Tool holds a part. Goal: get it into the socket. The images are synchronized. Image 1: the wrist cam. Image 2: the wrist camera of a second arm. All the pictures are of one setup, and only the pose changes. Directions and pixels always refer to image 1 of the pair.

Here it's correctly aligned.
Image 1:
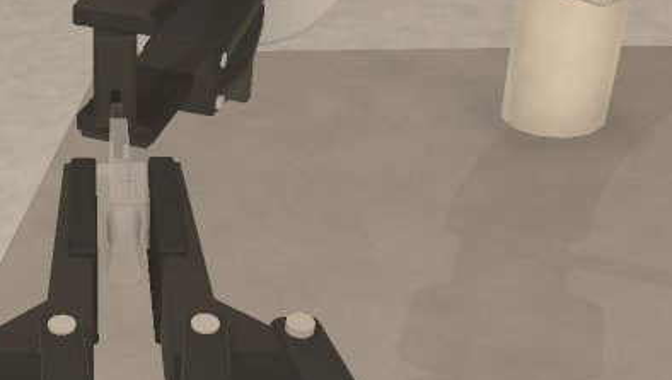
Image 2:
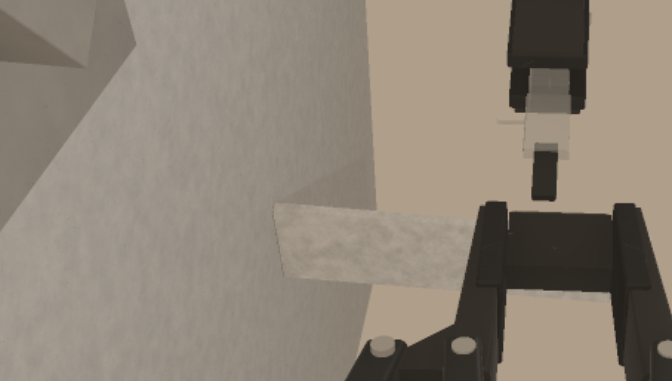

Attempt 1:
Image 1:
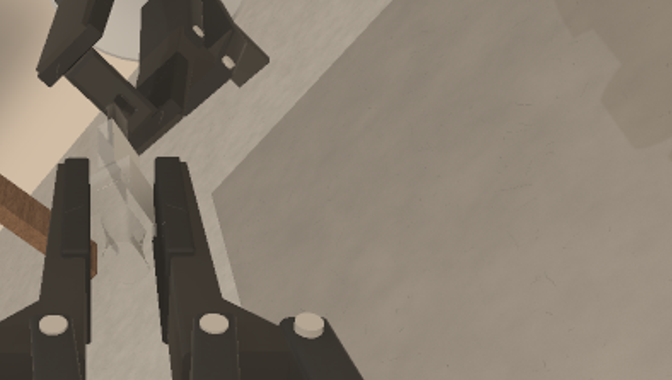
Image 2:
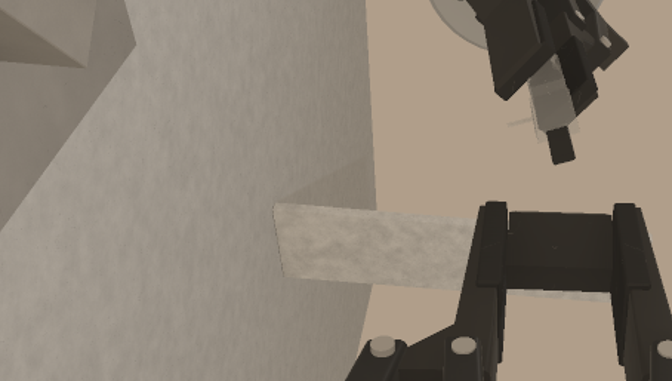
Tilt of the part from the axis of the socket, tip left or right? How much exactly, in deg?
6° right
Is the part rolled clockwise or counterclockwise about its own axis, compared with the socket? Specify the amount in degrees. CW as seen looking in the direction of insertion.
13° clockwise
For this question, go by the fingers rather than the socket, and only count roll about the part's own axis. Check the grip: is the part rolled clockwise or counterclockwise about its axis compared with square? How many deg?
32° counterclockwise
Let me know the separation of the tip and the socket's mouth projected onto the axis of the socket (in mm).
23.4

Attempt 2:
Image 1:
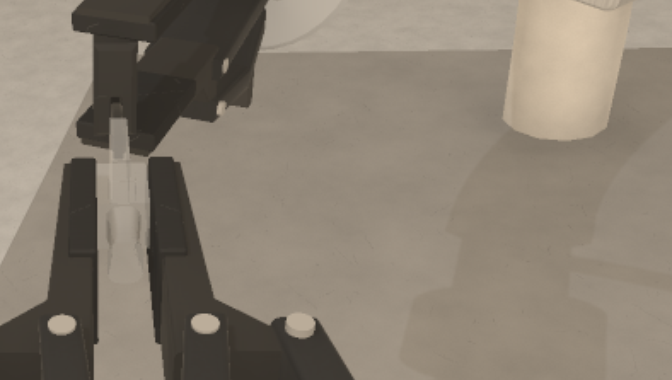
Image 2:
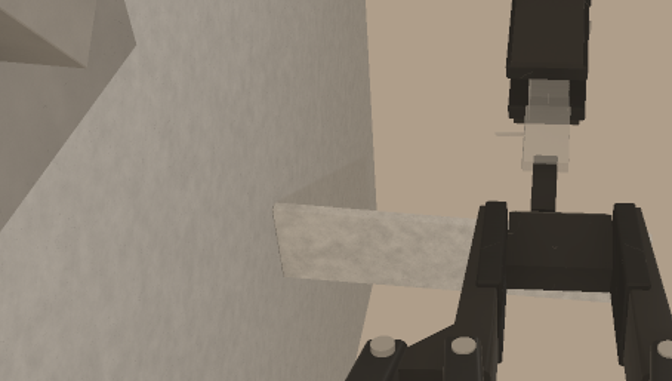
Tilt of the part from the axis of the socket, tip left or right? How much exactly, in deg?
0°
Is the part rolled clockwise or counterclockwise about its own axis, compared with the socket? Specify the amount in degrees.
0°
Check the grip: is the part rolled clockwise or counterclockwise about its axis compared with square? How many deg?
0°
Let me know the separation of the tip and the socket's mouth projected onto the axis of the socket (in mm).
2.7
